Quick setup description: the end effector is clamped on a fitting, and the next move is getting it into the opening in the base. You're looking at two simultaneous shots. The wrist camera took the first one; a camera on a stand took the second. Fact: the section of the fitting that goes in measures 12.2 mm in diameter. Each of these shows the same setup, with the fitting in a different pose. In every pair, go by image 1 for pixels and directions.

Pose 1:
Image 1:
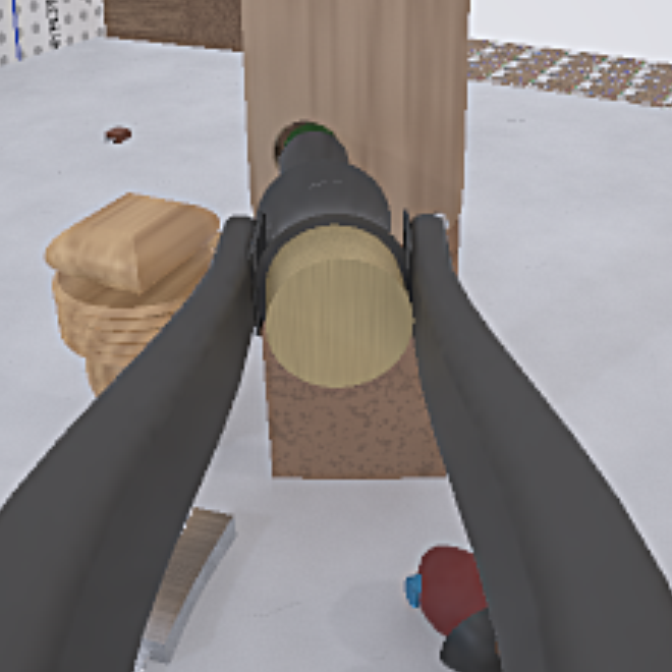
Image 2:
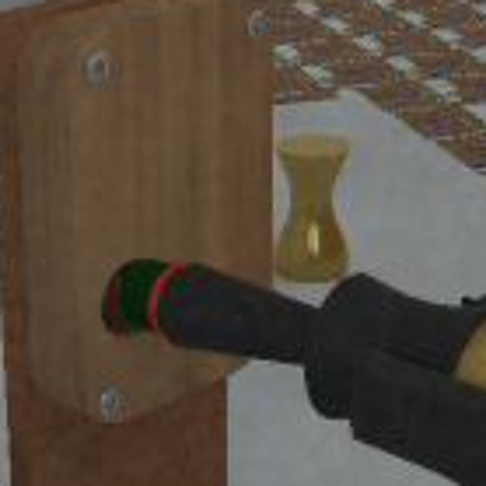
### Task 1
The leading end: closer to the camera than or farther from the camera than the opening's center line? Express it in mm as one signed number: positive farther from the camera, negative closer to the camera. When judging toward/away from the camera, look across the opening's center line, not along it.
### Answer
-1.2
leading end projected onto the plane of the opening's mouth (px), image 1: (312, 148)
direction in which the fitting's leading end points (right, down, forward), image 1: [-0.11, -0.31, 0.94]

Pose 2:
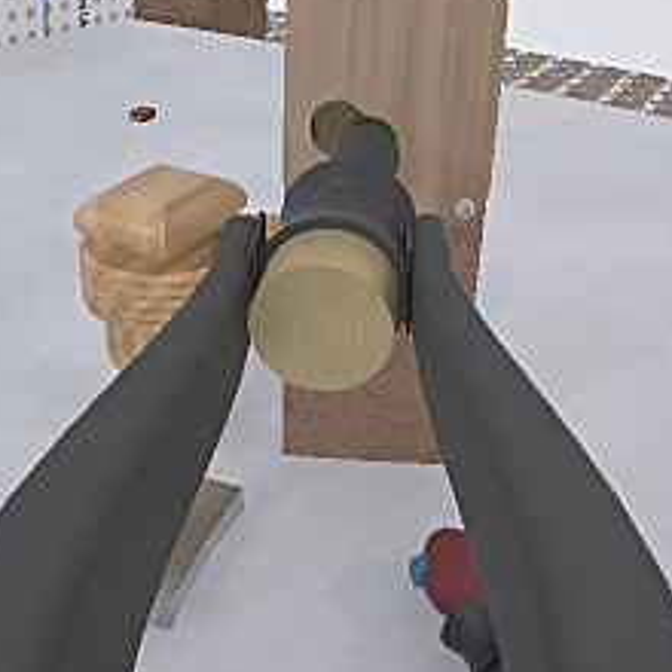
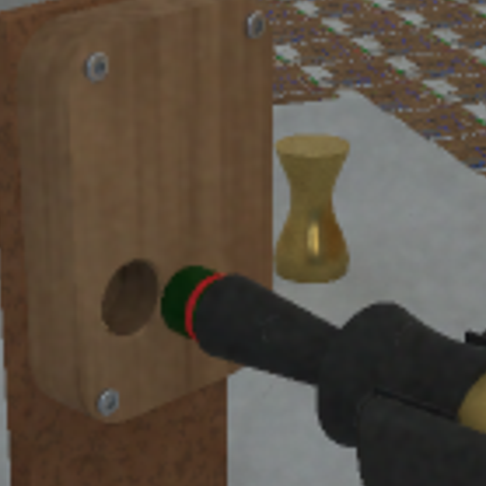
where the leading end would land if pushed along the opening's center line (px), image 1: (370, 133)
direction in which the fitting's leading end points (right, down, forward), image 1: [0.09, -0.34, 0.93]
